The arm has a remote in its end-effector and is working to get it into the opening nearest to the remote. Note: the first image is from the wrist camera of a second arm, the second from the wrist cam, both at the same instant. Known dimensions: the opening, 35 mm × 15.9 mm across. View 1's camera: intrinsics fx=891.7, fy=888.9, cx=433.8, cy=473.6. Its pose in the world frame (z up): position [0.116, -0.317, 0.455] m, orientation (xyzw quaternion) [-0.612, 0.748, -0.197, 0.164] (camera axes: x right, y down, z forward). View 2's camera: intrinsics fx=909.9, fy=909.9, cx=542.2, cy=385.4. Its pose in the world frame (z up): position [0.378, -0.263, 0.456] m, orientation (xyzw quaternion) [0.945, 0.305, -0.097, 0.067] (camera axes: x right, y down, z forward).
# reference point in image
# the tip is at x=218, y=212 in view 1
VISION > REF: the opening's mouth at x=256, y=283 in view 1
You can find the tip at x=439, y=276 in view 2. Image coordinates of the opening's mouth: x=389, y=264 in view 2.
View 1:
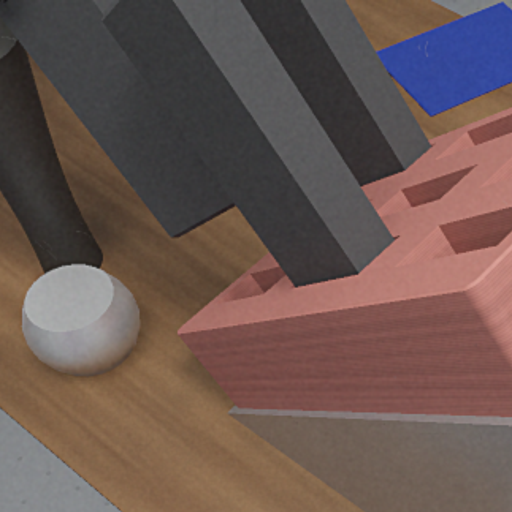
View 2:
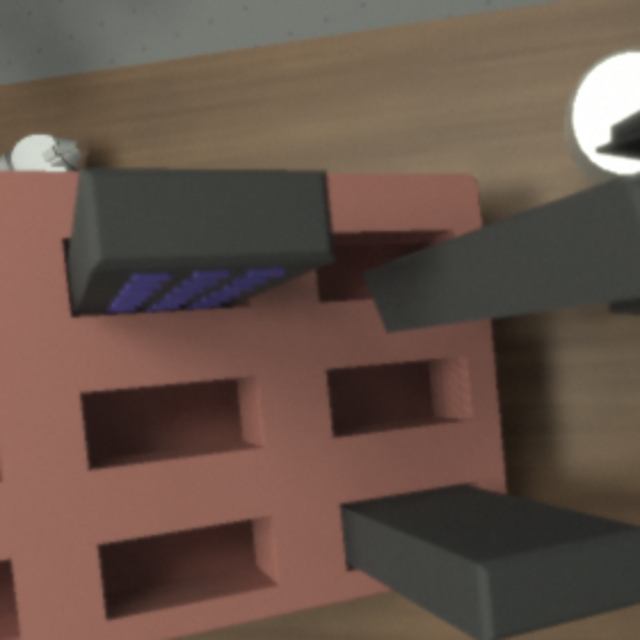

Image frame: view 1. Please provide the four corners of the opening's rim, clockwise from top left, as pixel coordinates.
x=214, y=304, x=250, y=273, x=302, y=260, x=263, y=294

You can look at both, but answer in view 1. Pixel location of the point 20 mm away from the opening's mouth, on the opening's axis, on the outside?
x=213, y=226

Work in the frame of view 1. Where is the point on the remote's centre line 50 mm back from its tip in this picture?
x=99, y=50

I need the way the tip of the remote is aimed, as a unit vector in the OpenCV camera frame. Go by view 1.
[0.52, 0.73, 0.45]

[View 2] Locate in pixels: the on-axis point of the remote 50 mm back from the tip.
x=551, y=246

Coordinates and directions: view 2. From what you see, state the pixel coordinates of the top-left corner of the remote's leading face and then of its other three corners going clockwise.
x=368, y=277, x=487, y=230, x=505, y=276, x=387, y=325

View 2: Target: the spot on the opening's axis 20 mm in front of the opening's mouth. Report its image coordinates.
x=419, y=253

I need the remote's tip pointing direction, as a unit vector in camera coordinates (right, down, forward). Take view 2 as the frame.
[-0.48, 0.00, 0.88]

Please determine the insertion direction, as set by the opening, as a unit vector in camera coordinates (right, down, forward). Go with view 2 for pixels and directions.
[-0.48, 0.00, 0.88]

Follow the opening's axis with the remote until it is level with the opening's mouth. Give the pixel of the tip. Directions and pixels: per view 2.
x=404, y=286

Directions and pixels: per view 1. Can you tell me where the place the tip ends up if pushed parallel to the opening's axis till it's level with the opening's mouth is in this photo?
x=263, y=274

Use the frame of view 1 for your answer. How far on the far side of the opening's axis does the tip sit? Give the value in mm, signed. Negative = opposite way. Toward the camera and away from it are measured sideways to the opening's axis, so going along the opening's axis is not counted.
+5.2

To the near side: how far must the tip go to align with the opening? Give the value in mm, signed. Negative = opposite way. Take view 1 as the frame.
+5.2

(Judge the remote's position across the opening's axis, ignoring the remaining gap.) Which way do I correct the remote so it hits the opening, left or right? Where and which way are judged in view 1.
left

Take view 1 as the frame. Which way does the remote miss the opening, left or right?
right

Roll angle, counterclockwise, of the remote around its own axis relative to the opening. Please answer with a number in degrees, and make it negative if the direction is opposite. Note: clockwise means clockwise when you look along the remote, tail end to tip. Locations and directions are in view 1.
+18
